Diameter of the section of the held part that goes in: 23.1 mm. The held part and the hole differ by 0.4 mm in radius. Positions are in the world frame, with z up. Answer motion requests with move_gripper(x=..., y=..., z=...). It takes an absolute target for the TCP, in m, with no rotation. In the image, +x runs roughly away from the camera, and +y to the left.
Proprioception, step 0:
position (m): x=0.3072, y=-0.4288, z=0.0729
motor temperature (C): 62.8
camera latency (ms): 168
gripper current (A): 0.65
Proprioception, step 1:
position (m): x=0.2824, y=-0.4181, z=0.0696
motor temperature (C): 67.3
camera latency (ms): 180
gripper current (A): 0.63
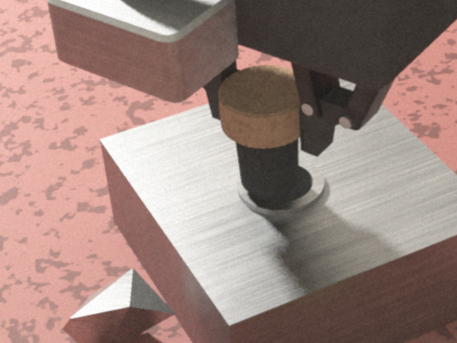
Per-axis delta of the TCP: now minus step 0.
x=-0.0248, y=0.0107, z=-0.0033

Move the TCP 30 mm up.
move_gripper(x=0.2824, y=-0.4181, z=0.0996)

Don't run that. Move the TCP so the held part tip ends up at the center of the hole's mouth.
move_gripper(x=0.2838, y=-0.4220, z=0.0666)
